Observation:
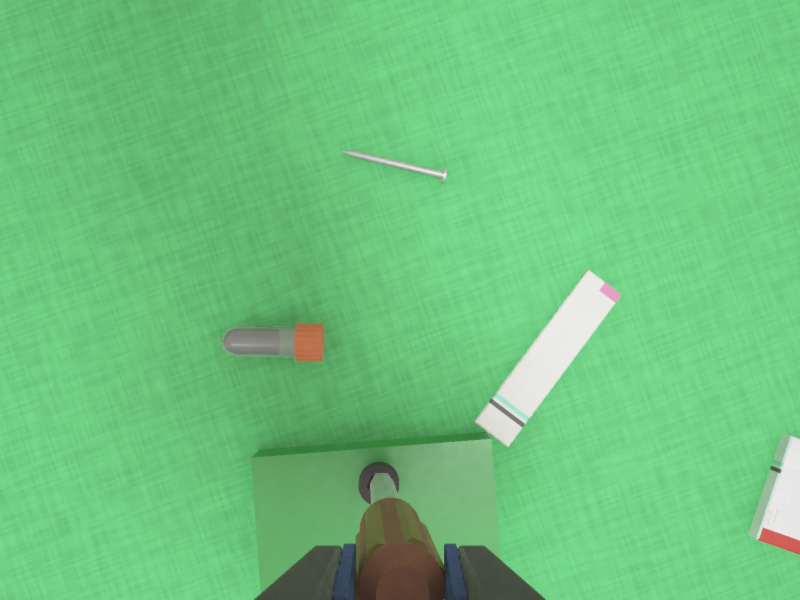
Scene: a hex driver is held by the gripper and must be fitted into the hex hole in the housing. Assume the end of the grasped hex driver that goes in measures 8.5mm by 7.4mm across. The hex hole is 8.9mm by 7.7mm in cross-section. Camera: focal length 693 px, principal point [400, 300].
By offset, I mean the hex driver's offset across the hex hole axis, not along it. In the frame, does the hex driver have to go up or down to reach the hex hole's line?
It has to go down in the frame.

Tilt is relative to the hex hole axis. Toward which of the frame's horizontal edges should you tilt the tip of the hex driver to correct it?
Toward the top edge

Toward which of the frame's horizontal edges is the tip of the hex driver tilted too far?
Toward the bottom edge

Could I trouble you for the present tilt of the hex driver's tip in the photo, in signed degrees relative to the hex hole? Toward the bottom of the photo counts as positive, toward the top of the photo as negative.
+5.5°

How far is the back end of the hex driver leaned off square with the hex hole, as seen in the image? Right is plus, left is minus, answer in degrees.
2.4°

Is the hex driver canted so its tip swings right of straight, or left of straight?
Left

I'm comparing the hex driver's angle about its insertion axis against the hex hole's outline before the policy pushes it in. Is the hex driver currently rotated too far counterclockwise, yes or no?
No.

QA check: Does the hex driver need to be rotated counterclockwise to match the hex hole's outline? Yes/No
Yes

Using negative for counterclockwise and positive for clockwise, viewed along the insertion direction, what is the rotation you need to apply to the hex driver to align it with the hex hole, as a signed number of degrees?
-4.3°

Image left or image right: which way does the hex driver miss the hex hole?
Image right

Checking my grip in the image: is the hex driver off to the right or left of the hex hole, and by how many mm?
Right, 1 mm

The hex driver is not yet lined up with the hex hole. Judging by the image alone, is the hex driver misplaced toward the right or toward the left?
Toward the right
